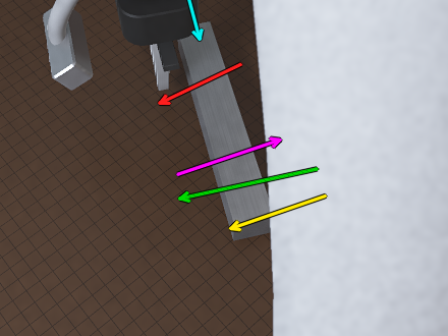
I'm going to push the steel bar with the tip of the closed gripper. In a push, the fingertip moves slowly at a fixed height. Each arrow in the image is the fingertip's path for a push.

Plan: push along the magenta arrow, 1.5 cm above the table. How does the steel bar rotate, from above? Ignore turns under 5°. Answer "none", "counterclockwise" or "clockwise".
counterclockwise
